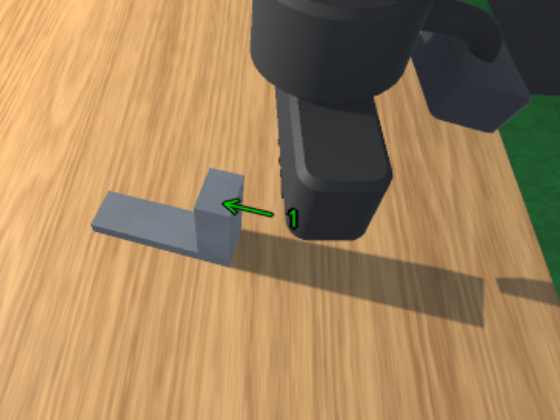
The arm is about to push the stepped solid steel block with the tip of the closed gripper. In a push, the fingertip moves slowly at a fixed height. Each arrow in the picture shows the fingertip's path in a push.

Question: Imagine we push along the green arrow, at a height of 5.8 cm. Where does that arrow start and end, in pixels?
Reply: From [271, 214] to [224, 203]

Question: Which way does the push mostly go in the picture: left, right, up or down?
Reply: left

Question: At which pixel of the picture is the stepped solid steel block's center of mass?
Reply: [193, 221]

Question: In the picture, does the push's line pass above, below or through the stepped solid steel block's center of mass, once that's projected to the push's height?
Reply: Through it

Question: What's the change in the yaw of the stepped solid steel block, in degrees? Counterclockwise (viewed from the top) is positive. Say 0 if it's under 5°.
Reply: 0
